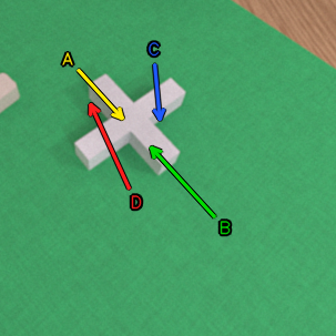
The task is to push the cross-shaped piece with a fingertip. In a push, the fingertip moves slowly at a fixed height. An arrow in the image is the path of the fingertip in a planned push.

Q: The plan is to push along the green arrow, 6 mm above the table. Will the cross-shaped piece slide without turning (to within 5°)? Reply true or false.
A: true
